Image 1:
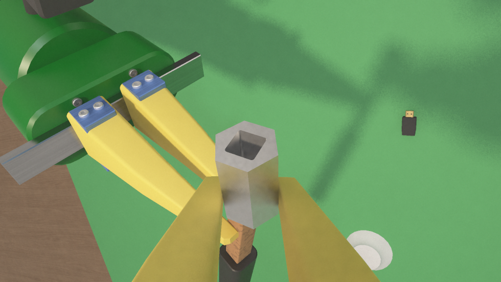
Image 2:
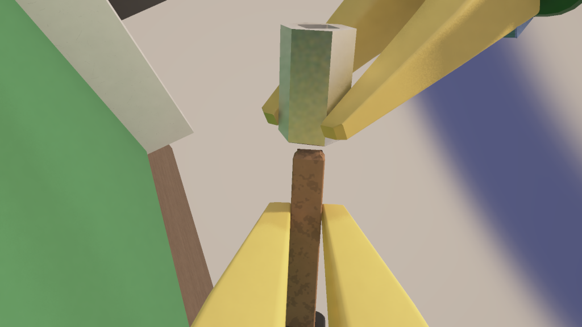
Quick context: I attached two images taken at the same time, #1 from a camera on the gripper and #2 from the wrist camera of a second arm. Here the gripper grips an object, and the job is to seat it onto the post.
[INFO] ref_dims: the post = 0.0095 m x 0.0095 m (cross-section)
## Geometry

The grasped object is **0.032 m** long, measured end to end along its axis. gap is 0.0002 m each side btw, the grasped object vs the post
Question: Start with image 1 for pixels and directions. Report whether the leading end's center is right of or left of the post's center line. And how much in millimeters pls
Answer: Right, 2.7 mm
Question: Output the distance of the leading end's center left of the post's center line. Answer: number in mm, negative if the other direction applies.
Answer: -2.7
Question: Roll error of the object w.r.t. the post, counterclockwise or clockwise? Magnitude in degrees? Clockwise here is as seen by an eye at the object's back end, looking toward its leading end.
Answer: Counterclockwise, 22°
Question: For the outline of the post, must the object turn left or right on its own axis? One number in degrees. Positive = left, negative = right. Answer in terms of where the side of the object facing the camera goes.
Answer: +22
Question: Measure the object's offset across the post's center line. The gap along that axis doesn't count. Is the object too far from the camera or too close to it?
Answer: Too close to the camera, by 2.8 mm.
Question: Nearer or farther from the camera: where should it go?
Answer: farther
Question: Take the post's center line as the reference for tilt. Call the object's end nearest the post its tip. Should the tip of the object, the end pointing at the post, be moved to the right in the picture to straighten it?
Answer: No
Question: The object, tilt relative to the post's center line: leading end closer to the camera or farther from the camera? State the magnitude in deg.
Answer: Closer, 7°
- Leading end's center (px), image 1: (251,203)
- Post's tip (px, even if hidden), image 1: (244,201)
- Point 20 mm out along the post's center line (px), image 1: (248,175)
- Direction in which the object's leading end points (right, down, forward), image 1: [0.06, 0.69, 0.72]
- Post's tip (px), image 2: (309,151)
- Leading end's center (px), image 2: (311,134)
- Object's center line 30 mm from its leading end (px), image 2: (317,33)
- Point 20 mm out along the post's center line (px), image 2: (313,84)
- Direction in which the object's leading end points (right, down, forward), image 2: [-0.03, 0.91, 0.41]
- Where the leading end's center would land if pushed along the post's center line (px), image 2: (311,149)
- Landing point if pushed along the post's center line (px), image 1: (250,209)
